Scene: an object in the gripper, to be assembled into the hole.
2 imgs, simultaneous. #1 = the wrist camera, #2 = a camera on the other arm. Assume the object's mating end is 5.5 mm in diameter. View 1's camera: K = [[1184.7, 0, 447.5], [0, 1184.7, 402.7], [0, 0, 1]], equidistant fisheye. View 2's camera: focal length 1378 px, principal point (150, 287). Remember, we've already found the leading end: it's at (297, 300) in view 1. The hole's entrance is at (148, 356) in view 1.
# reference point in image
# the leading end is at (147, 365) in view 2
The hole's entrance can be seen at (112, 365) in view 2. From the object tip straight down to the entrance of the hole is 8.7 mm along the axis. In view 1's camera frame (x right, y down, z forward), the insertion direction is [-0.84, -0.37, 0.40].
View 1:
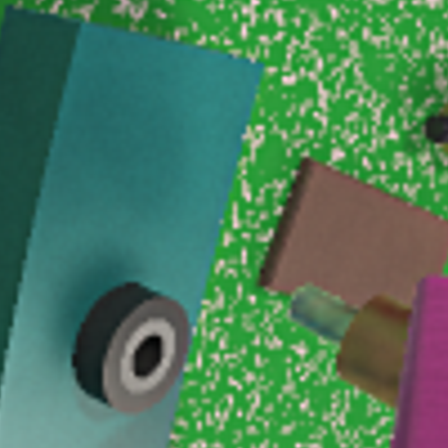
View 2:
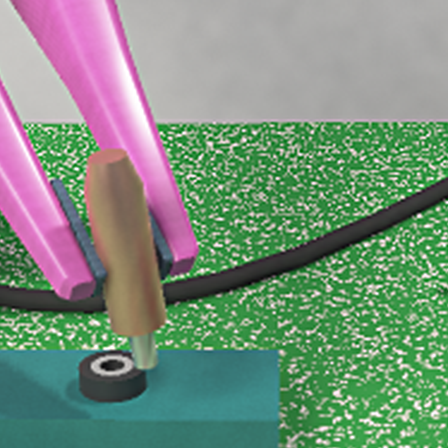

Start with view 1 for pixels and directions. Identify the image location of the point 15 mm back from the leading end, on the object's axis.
(390, 351)
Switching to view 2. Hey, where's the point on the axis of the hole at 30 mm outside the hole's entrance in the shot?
(105, 245)
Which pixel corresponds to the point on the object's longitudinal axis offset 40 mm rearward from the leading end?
(115, 198)
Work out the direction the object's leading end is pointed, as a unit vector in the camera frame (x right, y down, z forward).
[0.16, 0.88, 0.45]
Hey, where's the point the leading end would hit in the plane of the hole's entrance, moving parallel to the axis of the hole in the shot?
(148, 401)
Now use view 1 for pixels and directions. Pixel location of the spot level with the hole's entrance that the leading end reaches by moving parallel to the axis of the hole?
(246, 279)
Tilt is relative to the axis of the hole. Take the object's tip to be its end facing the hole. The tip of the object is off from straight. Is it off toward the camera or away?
toward
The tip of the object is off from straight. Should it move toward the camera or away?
away
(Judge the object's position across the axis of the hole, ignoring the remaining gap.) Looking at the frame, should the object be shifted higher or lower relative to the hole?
Lower
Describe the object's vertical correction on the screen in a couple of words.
Move it down
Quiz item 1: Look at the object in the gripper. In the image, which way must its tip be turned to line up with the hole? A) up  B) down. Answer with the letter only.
B
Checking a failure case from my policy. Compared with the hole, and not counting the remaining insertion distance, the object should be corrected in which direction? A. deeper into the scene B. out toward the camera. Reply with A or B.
B
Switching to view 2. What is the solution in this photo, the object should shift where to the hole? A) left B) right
A
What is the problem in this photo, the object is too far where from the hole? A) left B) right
B
